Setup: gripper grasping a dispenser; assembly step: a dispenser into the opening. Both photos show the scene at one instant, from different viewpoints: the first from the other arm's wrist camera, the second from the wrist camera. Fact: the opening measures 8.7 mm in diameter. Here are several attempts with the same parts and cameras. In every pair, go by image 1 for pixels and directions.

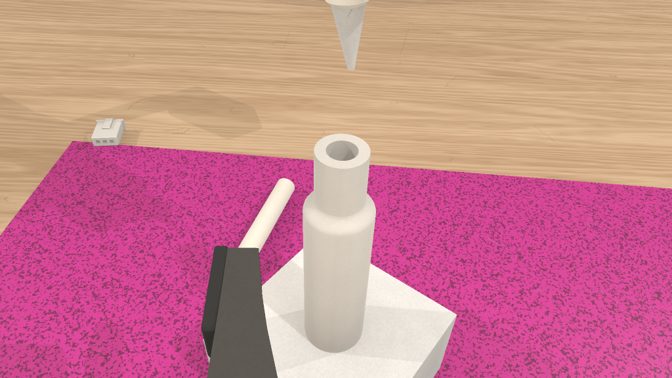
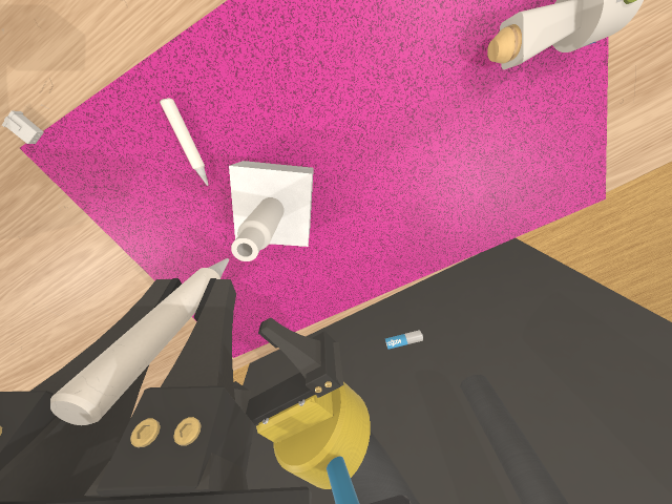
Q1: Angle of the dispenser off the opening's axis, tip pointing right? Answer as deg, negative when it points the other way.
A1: 5

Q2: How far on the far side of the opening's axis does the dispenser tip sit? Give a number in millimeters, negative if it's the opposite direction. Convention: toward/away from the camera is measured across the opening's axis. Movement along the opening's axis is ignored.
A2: 5.1

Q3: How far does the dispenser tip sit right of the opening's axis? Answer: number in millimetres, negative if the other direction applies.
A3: 1.2
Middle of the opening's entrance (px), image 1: (342, 150)
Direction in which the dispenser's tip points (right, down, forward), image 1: [0.06, 0.78, 0.62]

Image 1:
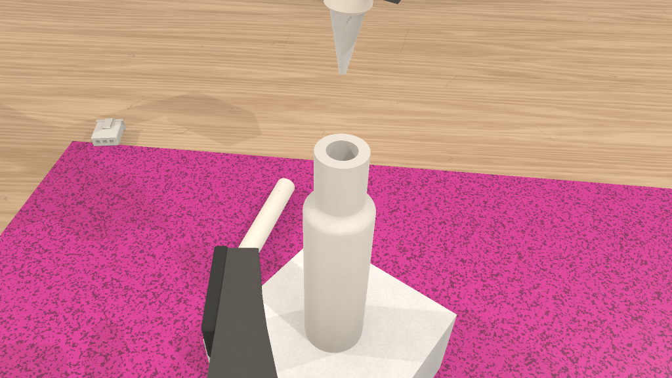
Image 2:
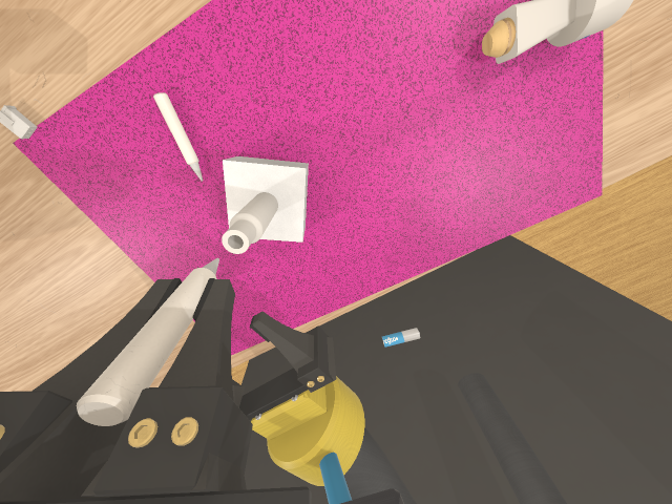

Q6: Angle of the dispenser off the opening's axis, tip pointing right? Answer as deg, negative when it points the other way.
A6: -2

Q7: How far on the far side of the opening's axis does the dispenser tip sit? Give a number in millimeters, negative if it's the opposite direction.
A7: 1.1

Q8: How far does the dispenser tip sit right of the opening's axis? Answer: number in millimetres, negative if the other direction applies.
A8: -0.8
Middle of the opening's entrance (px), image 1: (342, 150)
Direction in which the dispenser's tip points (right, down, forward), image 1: [-0.06, 0.73, 0.69]

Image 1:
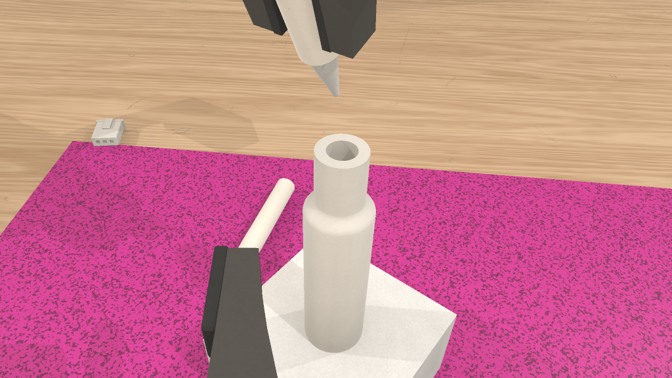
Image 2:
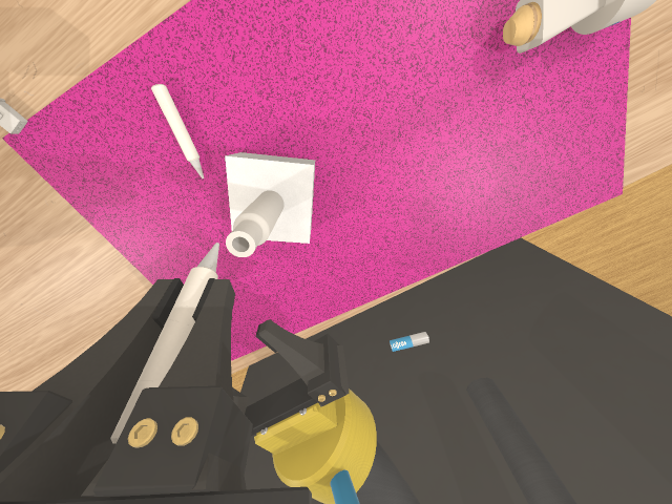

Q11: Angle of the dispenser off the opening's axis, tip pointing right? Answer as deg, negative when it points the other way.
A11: 14

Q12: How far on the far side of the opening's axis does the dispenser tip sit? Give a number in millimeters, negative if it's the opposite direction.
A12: 8.1

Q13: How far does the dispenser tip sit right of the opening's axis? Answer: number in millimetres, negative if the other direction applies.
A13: -2.2
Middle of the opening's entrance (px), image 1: (342, 150)
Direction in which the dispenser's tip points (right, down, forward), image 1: [0.22, 0.47, 0.85]

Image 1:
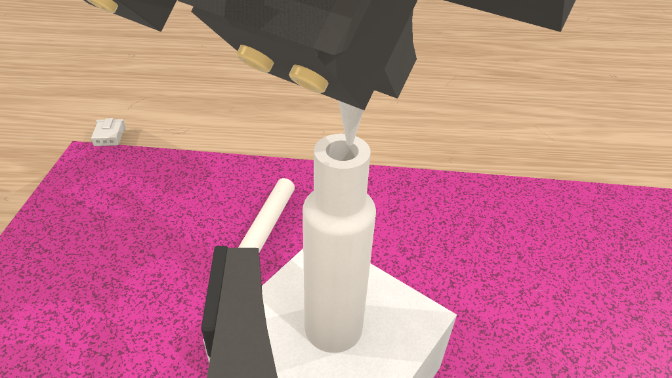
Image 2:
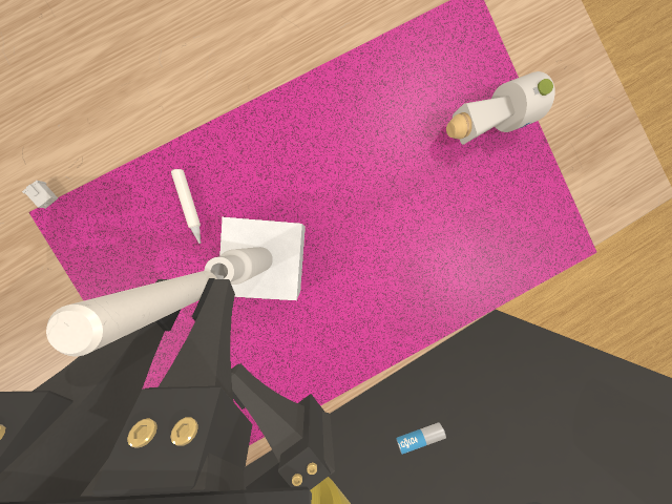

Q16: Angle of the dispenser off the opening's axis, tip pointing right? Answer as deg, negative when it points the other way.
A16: 0

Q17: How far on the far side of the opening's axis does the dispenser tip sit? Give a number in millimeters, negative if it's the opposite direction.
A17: -3.7

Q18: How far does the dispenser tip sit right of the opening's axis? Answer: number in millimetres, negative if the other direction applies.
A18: 1.9
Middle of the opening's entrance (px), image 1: (342, 150)
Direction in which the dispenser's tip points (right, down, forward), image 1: [-0.03, 0.74, 0.67]
